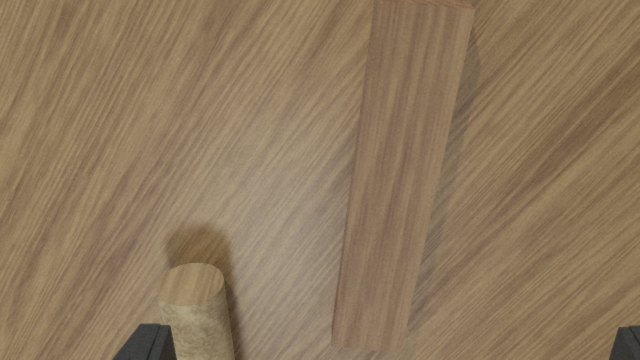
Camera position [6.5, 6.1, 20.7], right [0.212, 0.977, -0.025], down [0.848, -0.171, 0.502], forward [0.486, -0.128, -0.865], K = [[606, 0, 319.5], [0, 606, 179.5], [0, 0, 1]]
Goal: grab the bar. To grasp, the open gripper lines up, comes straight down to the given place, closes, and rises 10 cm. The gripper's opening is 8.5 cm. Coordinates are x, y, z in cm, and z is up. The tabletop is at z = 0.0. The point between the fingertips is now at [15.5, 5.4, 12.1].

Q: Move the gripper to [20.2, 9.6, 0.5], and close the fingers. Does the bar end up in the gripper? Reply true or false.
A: false

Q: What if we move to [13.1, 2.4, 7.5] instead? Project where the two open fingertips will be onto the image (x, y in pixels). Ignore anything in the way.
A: [75, 163] and [415, 162]

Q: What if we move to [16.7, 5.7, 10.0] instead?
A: [225, 321] and [586, 322]

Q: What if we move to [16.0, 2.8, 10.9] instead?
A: [89, 344] and [467, 346]

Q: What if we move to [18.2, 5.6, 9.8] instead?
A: [241, 356] and [581, 358]

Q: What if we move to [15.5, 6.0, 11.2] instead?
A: [213, 315] and [621, 316]
